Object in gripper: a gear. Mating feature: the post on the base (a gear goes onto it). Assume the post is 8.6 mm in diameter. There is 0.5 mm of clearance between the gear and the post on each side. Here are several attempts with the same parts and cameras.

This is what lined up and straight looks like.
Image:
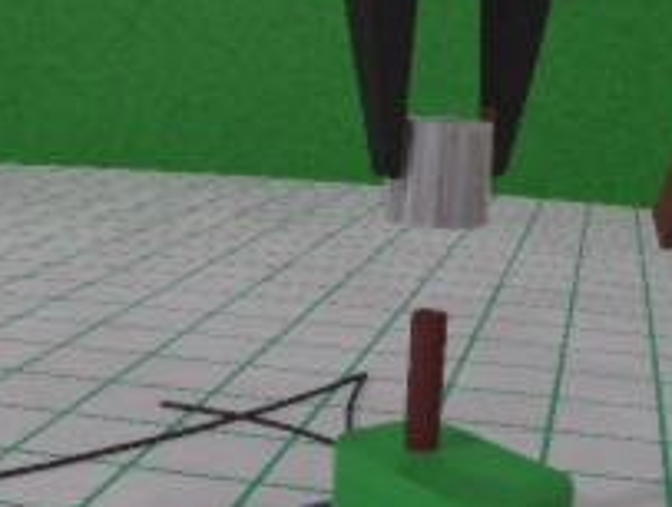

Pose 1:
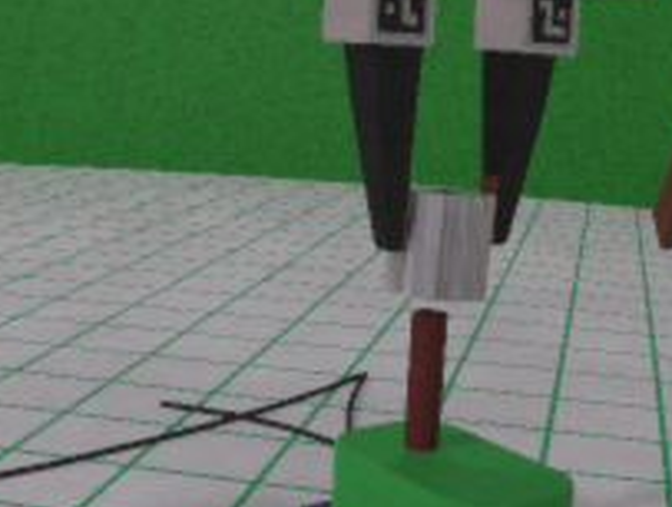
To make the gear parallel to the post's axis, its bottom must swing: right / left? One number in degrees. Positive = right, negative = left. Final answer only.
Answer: 2
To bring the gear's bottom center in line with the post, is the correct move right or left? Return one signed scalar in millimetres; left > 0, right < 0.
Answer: 1
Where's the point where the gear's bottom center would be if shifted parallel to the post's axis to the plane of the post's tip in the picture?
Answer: (433,314)

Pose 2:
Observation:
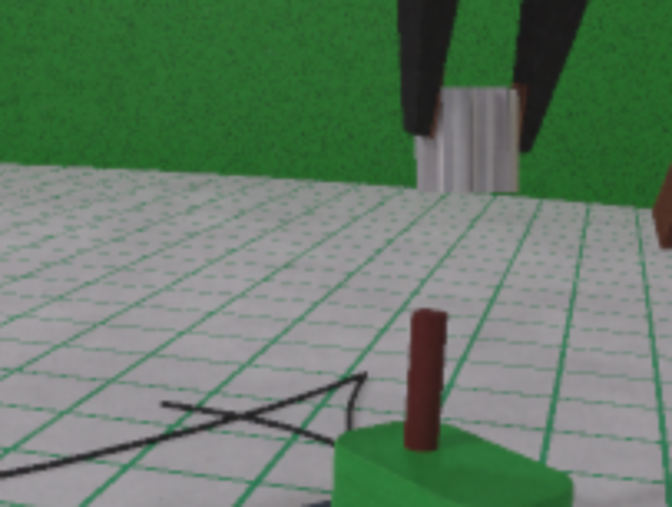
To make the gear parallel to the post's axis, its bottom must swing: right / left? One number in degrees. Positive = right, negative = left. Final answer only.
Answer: -4
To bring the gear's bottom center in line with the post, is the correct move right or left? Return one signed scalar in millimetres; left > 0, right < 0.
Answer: 7
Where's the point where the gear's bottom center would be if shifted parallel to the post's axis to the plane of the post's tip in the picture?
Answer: (459,310)

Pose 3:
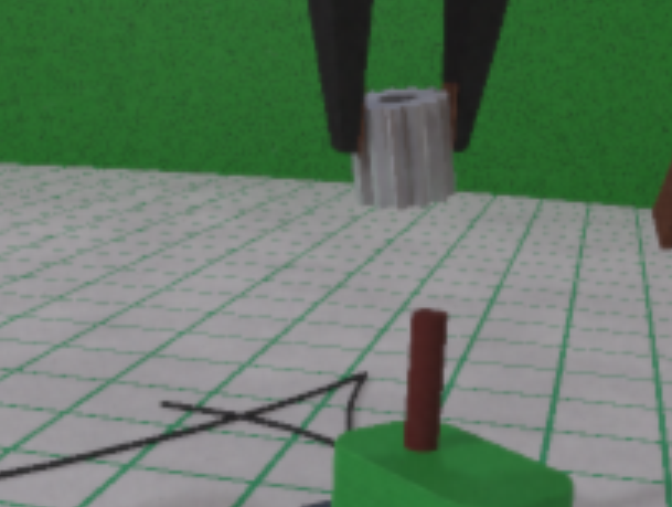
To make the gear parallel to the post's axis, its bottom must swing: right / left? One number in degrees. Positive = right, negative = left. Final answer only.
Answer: -8
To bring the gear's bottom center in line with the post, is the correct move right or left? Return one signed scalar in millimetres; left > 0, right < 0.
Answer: -7
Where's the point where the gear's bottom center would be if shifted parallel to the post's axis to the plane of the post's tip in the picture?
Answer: (399,302)

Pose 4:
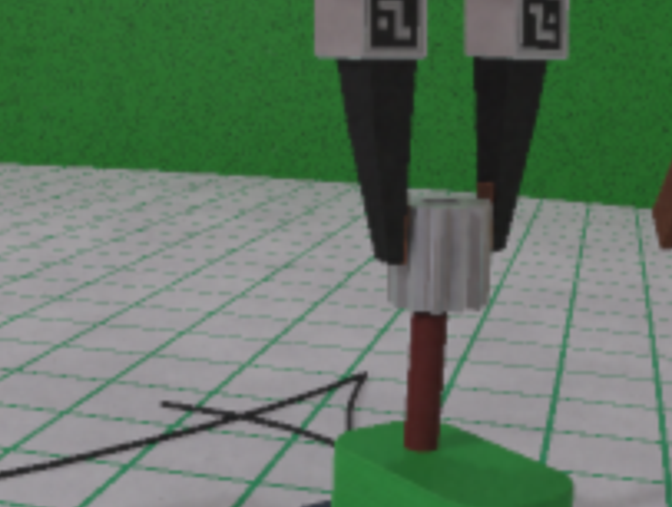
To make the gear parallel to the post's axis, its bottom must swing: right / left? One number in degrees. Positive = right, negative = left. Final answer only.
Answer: -2
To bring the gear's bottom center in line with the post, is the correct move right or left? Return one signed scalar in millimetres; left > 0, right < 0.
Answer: 2
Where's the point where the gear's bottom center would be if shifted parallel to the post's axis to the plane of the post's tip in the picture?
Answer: (437,314)

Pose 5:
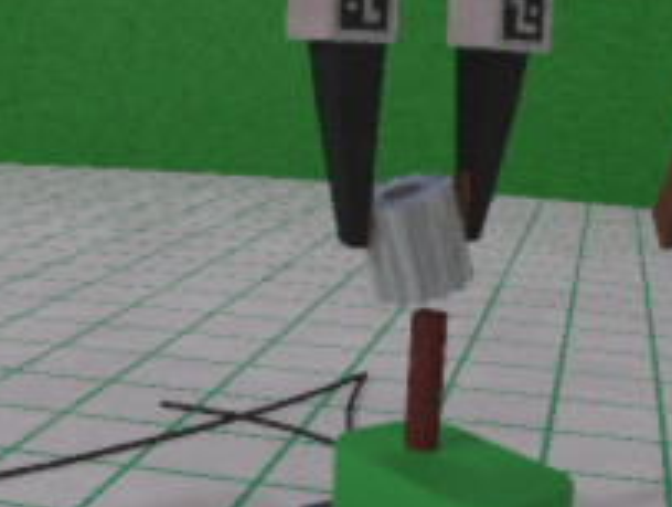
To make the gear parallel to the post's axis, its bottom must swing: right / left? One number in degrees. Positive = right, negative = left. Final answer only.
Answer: -16
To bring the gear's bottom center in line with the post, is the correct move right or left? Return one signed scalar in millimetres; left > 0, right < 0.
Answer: -2
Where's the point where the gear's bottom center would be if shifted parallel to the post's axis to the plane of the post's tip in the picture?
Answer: (423,310)

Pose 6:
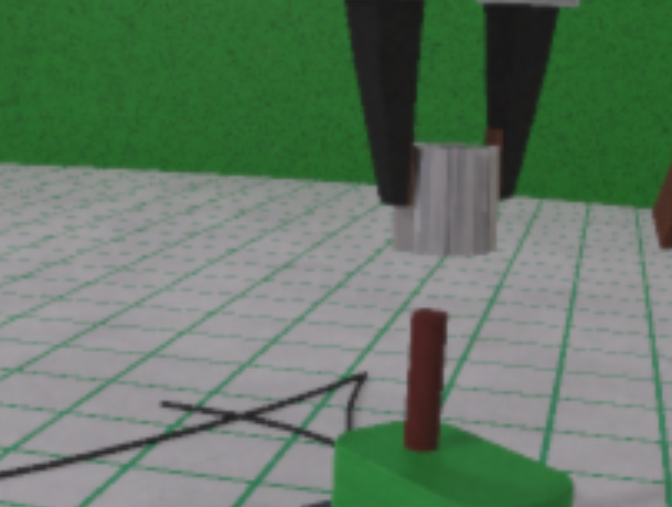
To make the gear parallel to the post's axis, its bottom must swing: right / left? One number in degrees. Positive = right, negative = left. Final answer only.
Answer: -2
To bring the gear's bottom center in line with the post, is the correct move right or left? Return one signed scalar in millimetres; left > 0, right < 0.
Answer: 2
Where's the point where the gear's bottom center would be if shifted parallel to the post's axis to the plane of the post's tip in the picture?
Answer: (440,316)

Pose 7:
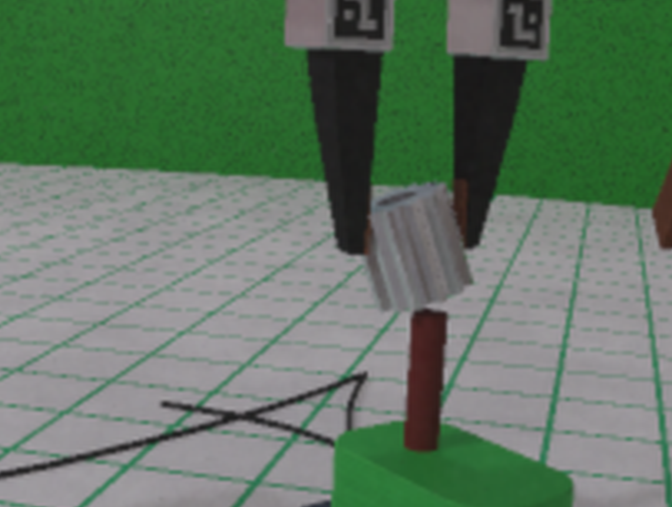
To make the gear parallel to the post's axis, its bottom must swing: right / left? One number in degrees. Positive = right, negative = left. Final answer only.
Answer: -19
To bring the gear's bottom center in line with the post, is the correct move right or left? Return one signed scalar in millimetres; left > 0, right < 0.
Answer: -1
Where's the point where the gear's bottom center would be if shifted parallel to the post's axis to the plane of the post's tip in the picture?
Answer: (424,310)
